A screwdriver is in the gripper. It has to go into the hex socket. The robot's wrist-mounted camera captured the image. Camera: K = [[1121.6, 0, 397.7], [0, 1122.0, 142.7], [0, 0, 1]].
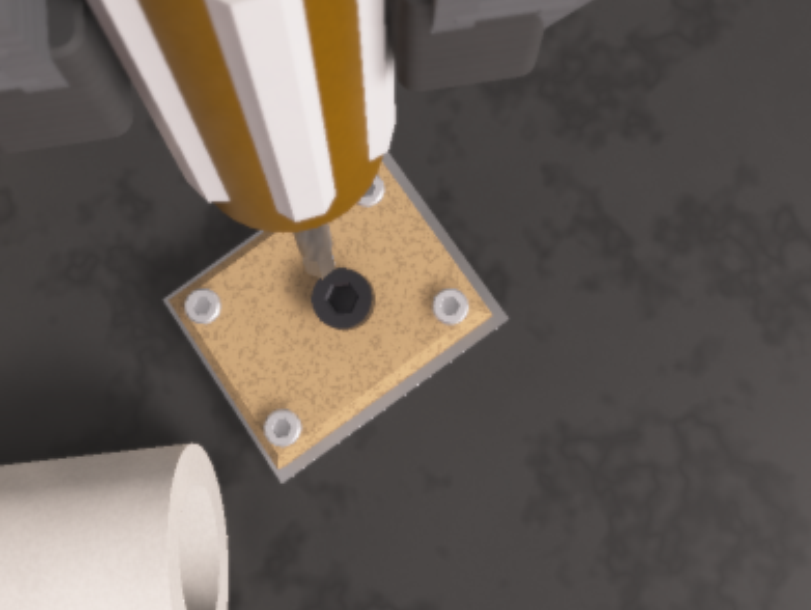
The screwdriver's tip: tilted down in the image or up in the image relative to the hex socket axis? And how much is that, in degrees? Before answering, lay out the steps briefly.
Tip at (320, 263)
50 mm back along its center line: (287, 138)
If it were straight, that would be at (239, 216)
The difference has a component of 78.8 px up in the image
At about 9.83 px/mm, that's 78.8 / 9.83 = 8.0 mm
Its back end leans asin(8.0 / 50) = 9° that way, so its tip points down in the image
Final answer: 9° down
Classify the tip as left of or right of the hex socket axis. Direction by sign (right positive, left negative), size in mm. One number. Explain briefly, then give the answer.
Tip at (320, 263), hex socket at (341, 298)
Gap along the axis ≈ 45.1 mm
Pushed straight in, it lands at (359, 286)
Its miss has a component of 18.0 px right
Scale that way ≈ 5.45 px/mm
Offset = 18.0 / 5.45 = 3.3 mm
Final answer: 3.3
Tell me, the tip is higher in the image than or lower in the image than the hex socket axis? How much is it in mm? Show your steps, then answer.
Tip at (320, 263), hex socket at (341, 298)
Gap along the axis ≈ 45.1 mm
Pushed straight in, it lands at (359, 286)
Its miss has a component of 11.6 px up in the image
Scale that way ≈ 5.53 px/mm
Offset = 11.6 / 5.53 = 2.1 mm
Final answer: 2.1 mm higher
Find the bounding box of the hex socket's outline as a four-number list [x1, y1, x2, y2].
[328, 285, 355, 311]
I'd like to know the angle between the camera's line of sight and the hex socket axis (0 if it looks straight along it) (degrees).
9
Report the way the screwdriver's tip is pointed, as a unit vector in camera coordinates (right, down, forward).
[0.00, 0.35, 0.94]
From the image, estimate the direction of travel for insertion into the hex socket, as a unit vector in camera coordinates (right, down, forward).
[0.09, 0.20, 0.98]
